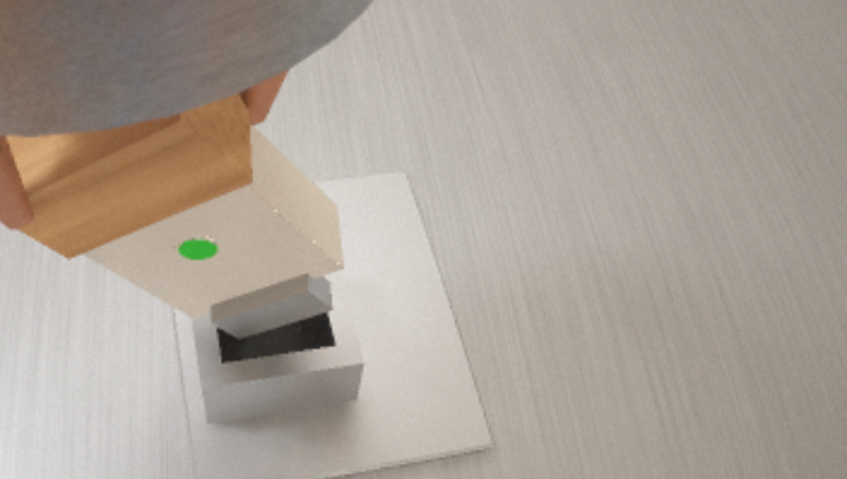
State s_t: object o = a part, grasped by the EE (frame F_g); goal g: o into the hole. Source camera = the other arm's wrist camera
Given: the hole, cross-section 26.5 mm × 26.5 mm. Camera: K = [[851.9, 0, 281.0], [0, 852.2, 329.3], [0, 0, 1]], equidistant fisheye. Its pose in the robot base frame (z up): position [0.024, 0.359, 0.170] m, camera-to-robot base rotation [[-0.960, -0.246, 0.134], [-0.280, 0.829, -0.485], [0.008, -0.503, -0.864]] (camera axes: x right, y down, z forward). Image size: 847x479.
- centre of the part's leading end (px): (283,278)
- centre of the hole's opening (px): (269,305)
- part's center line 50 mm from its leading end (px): (140,173)
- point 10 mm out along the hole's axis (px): (269,282)
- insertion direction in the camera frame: [-0.01, 0.50, 0.86]
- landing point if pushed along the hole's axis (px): (283,309)

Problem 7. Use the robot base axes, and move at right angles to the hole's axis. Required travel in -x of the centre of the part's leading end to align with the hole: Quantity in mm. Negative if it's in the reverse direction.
-3.4

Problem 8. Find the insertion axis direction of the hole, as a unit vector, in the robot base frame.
[0.00, 0.00, -1.00]

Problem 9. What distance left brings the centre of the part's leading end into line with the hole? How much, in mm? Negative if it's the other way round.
3.2

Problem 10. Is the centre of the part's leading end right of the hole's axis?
yes

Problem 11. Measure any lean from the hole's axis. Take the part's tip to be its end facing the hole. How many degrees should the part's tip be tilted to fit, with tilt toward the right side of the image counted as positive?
-31.4°

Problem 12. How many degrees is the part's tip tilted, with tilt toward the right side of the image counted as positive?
31.4°

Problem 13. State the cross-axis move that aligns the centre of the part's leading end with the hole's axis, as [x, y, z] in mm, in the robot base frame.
[3.4, 0.0, 0.0]

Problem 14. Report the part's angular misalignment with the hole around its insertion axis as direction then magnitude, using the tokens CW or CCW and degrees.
CW 8.2

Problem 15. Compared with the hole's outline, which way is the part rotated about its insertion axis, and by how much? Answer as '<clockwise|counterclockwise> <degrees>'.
clockwise 8.2

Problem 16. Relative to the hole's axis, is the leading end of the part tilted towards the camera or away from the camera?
away

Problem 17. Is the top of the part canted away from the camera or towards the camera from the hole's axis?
towards
